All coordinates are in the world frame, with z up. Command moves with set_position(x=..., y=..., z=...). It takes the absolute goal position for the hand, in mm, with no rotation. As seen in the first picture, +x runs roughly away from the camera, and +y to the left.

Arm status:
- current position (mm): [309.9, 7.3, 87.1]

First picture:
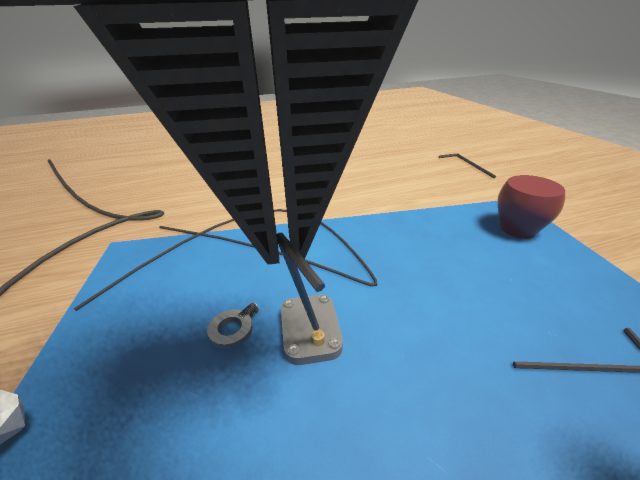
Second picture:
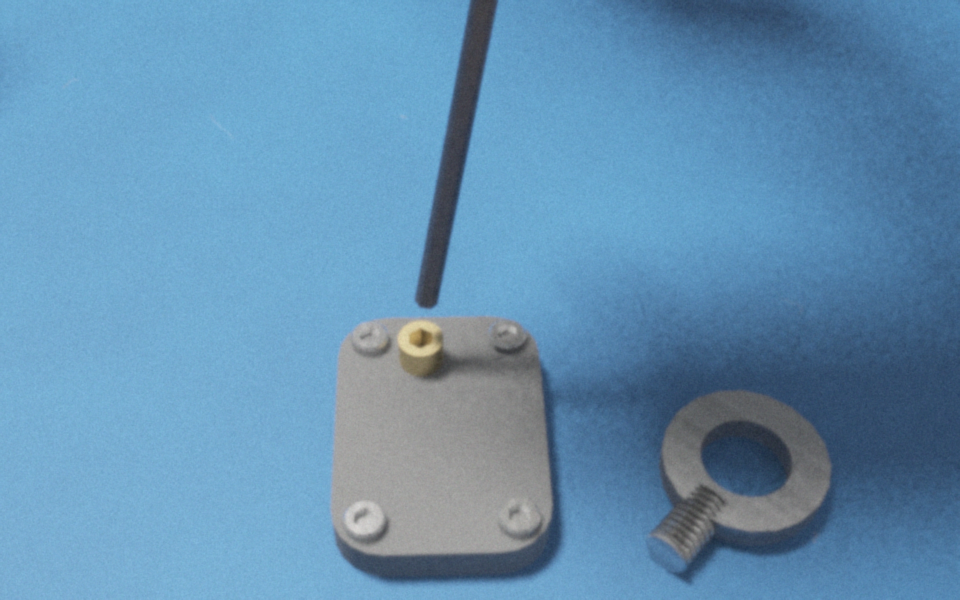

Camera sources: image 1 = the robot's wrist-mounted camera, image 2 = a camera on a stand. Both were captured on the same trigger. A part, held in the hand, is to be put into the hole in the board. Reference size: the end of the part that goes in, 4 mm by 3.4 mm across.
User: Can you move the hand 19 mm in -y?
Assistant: set_position(x=309.9, y=-11.7, z=87.1)

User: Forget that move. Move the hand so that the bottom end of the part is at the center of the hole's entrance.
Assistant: set_position(x=311.3, y=6.7, z=79.4)
